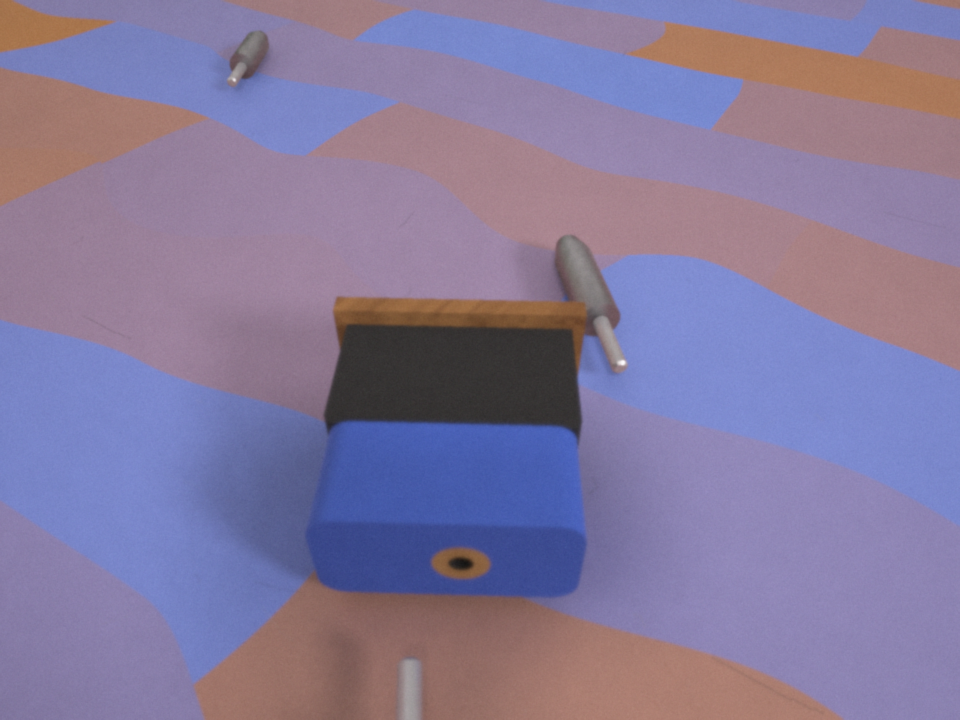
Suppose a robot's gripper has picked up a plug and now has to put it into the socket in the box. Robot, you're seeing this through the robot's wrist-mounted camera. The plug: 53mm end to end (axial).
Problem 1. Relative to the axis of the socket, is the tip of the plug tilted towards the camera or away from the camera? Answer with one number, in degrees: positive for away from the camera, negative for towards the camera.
-2
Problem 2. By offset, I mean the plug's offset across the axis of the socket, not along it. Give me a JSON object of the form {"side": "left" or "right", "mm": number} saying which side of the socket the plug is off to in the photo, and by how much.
{"side": "left", "mm": 7}
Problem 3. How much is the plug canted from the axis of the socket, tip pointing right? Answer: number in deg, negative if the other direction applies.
-5
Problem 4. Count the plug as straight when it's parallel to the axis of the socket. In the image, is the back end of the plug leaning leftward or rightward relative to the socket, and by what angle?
Rightward, 5°
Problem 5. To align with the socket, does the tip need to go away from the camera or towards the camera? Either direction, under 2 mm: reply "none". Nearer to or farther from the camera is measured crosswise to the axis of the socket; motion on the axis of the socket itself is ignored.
Towards
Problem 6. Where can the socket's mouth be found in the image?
x=460, y=563
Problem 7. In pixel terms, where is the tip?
x=409, y=660
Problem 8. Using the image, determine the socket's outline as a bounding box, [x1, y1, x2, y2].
[448, 556, 473, 570]
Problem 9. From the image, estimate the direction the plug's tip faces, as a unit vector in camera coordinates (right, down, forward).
[-0.06, -0.71, 0.70]
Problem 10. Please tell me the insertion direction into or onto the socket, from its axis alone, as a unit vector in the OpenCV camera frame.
[0.03, -0.68, 0.73]
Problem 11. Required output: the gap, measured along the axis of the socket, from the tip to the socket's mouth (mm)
14 mm
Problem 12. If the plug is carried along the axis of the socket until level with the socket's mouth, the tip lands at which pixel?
x=417, y=578
